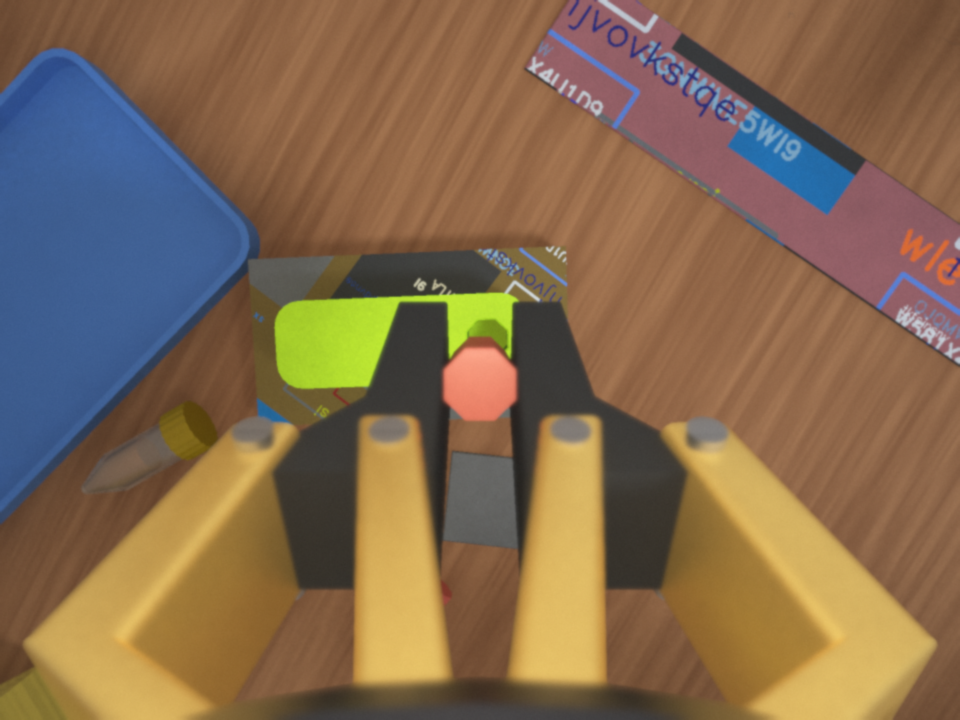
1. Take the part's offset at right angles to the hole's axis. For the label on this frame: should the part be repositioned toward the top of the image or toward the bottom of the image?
Top

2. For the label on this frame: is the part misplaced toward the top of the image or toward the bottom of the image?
Bottom
